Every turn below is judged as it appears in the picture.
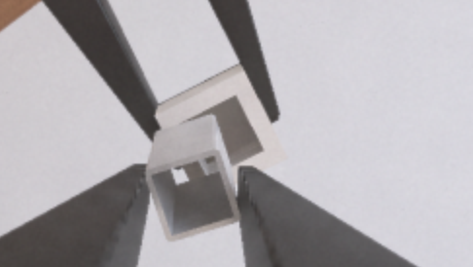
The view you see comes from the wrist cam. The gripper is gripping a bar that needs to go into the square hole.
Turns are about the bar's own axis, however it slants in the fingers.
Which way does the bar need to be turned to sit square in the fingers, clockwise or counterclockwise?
Clockwise
